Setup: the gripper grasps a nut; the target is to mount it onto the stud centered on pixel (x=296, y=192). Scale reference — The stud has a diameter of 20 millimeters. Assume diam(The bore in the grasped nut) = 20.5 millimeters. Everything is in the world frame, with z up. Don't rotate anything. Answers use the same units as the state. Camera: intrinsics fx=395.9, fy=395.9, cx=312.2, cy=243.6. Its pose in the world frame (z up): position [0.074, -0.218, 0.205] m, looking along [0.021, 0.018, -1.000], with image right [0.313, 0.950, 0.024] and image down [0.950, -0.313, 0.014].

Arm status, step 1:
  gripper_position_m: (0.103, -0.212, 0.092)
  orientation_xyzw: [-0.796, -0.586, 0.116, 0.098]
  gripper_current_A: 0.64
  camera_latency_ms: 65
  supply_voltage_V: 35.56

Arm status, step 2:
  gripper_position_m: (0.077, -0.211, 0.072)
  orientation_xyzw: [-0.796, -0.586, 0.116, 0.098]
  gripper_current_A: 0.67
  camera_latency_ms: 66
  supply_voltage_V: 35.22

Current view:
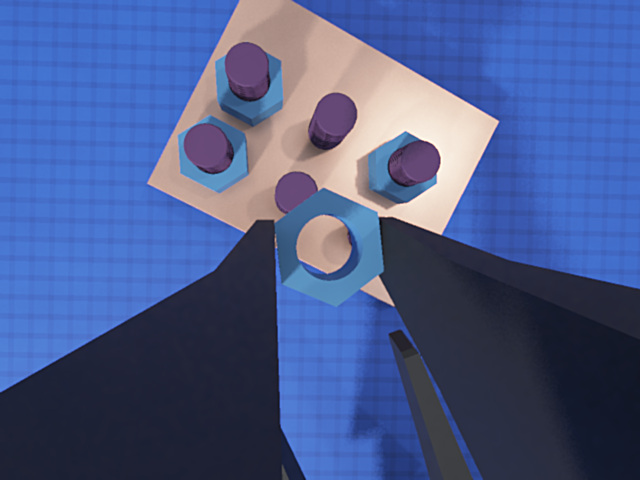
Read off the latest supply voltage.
35.22 V
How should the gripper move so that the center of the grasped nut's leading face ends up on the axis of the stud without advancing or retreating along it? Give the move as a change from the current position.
(-0.022, 0.000, 0.001)
